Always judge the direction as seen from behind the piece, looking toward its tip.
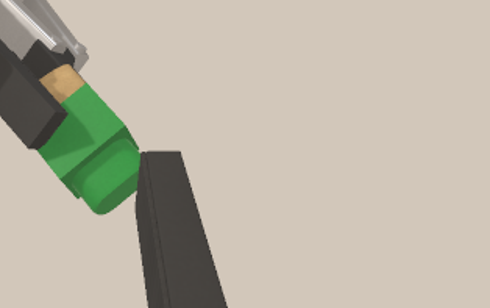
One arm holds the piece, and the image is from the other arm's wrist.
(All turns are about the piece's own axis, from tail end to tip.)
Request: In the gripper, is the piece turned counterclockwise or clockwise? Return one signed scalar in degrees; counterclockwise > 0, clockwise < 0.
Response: 25
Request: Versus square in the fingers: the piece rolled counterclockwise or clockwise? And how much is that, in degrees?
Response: counterclockwise, 25°
